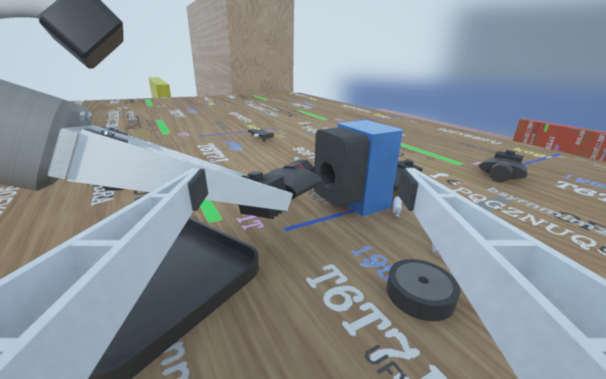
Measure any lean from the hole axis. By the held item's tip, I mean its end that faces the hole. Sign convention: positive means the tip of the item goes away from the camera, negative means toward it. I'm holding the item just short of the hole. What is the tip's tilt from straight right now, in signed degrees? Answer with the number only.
24

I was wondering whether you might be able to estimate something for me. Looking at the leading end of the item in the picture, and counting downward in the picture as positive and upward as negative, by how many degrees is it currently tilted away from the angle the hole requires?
-11°

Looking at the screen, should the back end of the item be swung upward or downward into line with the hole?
upward

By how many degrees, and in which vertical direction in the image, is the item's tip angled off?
11° up

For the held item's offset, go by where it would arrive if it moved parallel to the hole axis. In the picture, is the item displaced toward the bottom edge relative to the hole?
No

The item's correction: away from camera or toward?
Away from the camera.

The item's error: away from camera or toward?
Toward the camera.

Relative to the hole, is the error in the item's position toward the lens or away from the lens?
Toward the lens
